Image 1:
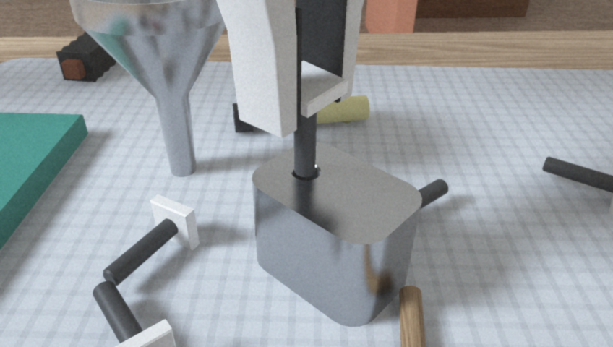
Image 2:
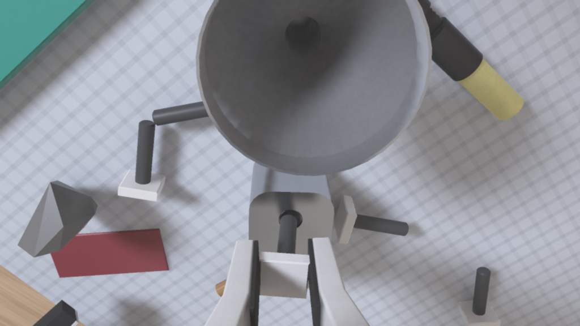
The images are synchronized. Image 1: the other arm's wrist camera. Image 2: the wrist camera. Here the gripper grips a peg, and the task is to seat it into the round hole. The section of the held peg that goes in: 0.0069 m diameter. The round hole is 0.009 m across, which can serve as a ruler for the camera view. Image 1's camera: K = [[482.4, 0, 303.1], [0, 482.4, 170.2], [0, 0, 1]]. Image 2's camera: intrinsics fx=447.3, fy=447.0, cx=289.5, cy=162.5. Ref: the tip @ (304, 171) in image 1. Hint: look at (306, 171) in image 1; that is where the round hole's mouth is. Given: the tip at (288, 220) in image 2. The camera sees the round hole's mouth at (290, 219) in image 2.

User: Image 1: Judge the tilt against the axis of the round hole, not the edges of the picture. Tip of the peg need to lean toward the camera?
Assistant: Yes
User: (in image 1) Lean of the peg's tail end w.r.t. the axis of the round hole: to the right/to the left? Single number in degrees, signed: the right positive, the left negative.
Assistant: 0
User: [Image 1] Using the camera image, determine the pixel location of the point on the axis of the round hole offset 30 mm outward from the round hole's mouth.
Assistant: (307, 88)
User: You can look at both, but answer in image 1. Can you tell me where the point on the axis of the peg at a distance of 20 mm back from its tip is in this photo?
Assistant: (305, 121)
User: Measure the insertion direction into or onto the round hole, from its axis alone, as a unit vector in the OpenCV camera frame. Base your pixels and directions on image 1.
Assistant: [-0.01, 0.81, 0.58]
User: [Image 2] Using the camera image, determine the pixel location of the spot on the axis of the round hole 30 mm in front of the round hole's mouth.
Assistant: (293, 267)
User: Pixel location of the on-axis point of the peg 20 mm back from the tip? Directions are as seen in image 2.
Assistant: (285, 253)
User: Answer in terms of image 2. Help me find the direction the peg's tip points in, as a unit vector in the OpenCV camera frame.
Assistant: [0.05, -0.50, 0.86]
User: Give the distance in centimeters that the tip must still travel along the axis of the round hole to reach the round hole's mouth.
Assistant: 0.04 cm
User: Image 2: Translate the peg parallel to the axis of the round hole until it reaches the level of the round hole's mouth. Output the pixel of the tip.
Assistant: (288, 219)
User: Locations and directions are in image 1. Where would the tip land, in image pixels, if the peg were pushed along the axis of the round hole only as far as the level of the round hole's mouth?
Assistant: (304, 172)
